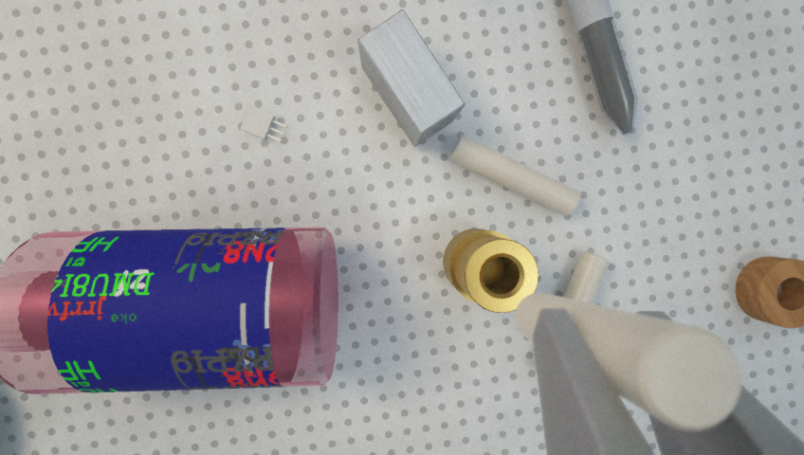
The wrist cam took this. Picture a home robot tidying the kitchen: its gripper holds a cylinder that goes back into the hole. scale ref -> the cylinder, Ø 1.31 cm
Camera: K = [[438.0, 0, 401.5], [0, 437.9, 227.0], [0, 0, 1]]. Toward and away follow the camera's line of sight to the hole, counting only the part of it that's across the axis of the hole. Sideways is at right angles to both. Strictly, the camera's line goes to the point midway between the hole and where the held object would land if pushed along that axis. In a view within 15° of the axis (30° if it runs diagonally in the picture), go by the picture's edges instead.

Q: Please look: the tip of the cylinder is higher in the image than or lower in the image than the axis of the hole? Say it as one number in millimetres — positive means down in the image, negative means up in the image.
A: 4.8
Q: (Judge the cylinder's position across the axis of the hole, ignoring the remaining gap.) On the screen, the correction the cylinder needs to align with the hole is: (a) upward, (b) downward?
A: (a) upward
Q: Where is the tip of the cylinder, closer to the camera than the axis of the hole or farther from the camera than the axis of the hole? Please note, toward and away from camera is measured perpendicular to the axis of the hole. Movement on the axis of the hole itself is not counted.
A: closer
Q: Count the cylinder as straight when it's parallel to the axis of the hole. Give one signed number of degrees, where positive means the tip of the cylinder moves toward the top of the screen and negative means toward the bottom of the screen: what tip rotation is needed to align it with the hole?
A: 4.4
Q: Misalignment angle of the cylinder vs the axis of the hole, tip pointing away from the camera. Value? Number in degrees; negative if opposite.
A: 5.4
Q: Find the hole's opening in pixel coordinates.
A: (502, 276)
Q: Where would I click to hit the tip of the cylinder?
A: (538, 316)
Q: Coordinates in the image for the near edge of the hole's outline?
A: (486, 266)
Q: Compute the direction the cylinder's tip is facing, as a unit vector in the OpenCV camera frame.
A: [0.00, 0.08, 1.00]
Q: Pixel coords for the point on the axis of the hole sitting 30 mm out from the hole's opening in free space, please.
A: (527, 290)
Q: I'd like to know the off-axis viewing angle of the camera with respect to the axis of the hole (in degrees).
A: 17.2°
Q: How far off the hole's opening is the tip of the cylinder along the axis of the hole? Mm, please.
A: 49.0 mm
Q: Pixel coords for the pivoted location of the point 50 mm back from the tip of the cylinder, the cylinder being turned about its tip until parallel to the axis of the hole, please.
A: (653, 396)
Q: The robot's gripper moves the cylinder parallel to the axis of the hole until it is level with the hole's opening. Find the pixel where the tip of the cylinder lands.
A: (493, 285)
